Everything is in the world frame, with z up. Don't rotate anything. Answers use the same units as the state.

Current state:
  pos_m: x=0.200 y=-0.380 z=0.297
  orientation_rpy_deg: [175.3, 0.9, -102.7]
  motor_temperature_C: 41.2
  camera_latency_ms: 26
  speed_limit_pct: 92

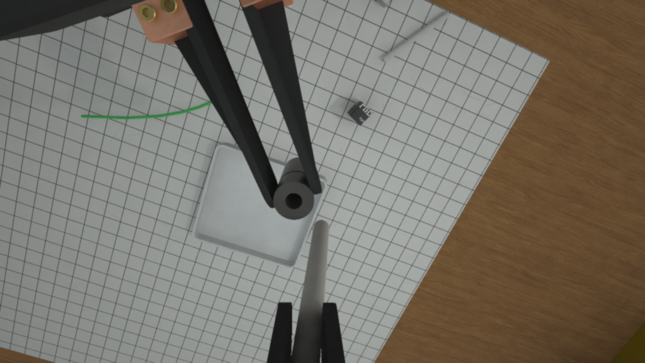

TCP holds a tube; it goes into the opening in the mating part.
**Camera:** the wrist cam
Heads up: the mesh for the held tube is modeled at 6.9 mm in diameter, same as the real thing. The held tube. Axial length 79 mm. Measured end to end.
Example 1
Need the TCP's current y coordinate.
-0.380

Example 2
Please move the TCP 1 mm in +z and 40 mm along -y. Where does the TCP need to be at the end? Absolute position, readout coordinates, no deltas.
x=0.200 y=-0.420 z=0.298
